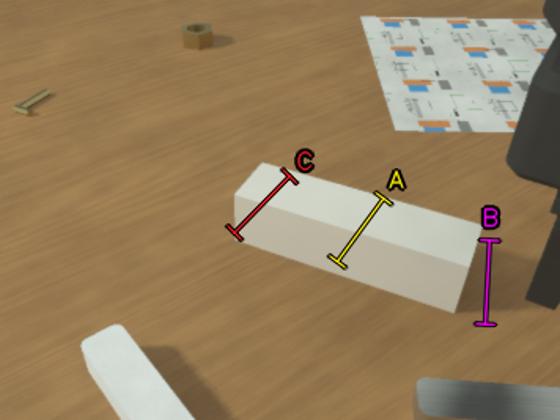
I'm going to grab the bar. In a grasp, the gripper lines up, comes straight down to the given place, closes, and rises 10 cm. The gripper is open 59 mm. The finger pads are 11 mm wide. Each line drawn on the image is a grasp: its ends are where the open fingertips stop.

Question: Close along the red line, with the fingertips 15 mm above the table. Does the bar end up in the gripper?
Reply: Yes.
